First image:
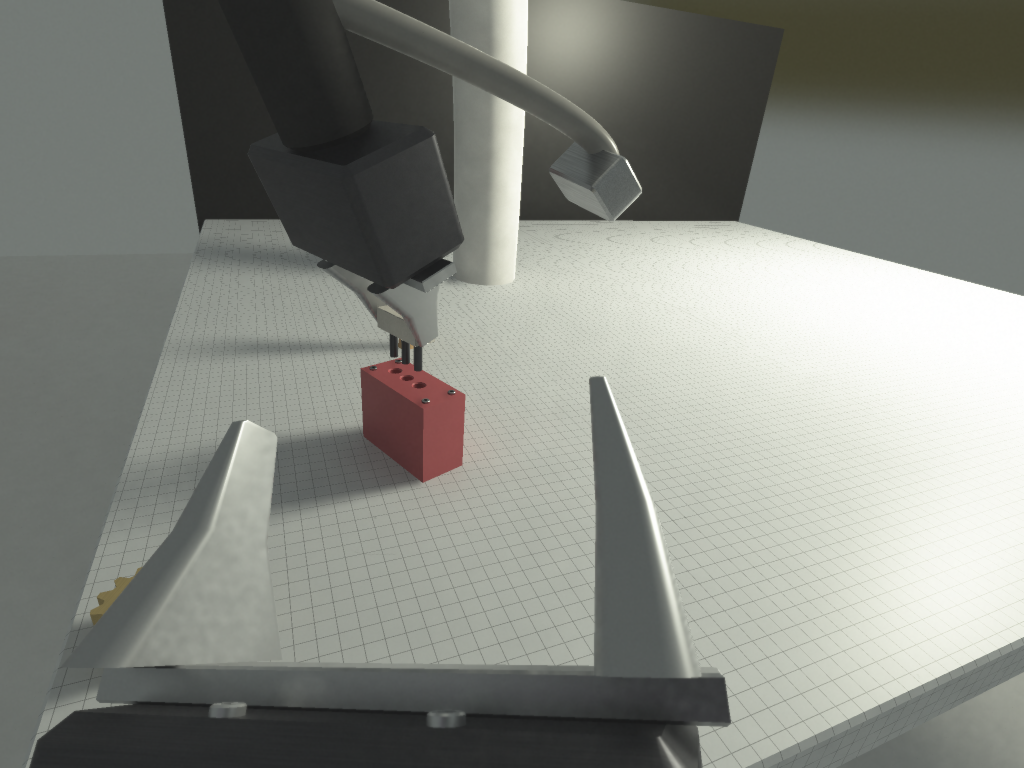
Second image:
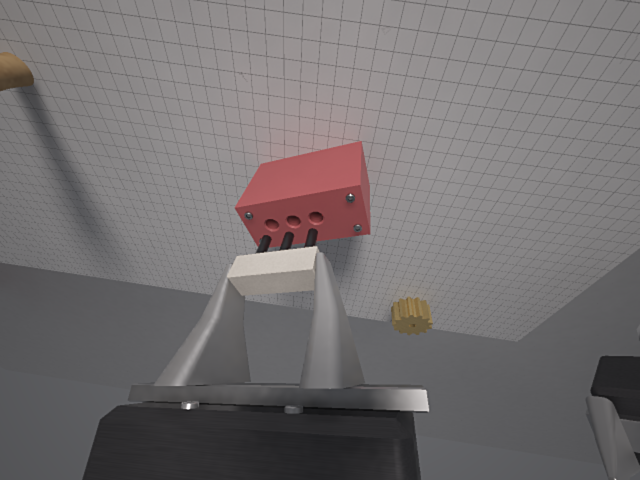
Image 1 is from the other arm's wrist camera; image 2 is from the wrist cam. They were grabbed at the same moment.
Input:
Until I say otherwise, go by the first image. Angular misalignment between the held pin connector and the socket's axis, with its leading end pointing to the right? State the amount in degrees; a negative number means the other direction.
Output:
0.2
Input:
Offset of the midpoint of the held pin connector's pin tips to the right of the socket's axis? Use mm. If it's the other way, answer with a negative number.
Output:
-0.6
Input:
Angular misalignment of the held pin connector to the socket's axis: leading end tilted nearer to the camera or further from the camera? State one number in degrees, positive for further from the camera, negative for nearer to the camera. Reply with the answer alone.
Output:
-0.3
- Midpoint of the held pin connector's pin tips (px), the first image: (405, 362)
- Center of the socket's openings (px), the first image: (406, 377)
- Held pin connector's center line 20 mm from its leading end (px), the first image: (405, 330)
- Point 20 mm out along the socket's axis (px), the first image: (406, 345)
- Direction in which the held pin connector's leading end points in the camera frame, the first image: [-0.07, 0.90, 0.42]
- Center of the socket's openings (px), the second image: (293, 221)
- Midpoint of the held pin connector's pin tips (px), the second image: (289, 235)
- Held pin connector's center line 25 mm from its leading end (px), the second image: (276, 275)
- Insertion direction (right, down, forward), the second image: [0.11, -0.69, 0.71]
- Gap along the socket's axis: 9.6 mm
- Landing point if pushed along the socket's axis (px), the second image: (293, 222)
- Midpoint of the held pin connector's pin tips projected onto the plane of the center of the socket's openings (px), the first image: (405, 377)
